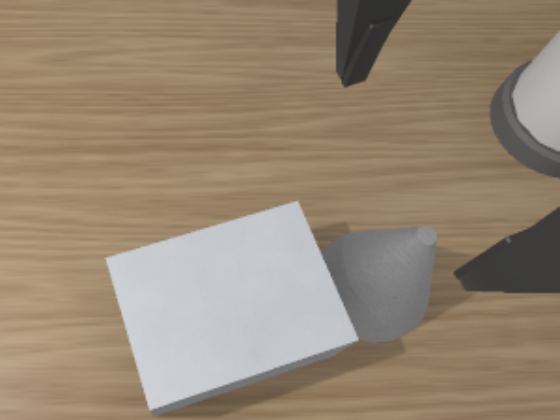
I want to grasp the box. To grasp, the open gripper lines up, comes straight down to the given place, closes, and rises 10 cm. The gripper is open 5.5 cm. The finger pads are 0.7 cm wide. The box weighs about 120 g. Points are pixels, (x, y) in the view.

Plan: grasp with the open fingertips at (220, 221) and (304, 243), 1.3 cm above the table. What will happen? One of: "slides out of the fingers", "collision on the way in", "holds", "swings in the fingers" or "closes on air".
slides out of the fingers
